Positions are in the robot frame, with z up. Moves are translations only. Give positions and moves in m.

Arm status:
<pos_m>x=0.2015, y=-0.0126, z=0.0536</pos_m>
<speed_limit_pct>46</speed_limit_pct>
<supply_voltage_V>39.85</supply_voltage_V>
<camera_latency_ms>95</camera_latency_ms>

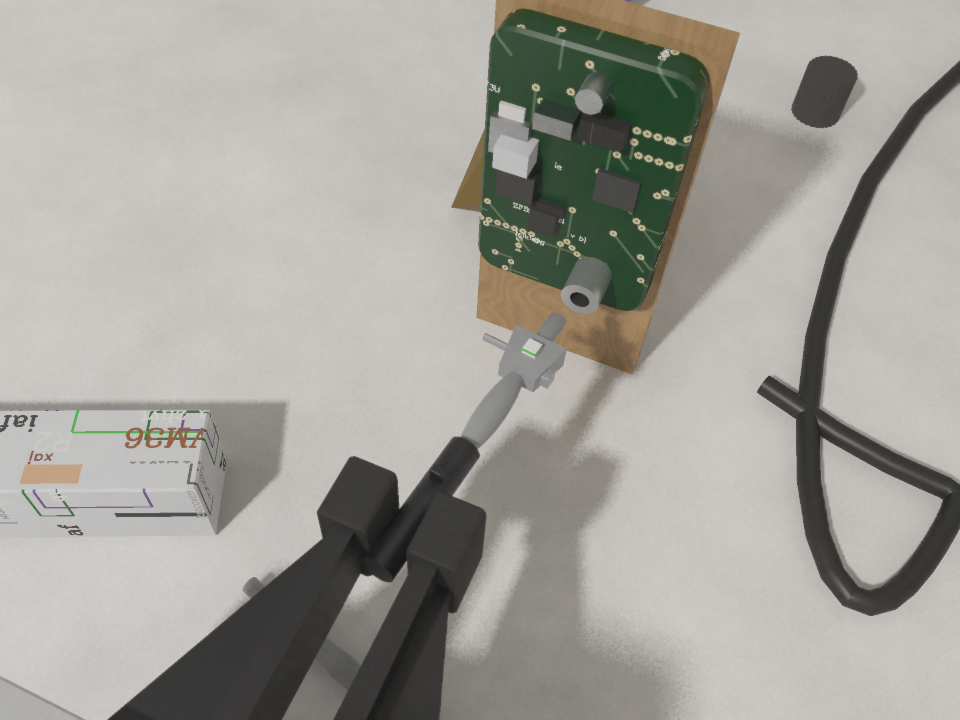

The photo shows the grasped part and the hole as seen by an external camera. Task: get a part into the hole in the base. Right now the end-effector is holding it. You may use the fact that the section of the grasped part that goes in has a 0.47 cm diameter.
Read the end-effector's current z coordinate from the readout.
0.0536 m
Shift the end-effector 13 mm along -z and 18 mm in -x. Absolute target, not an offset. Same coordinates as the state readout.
x=0.1835, y=-0.0126, z=0.0406
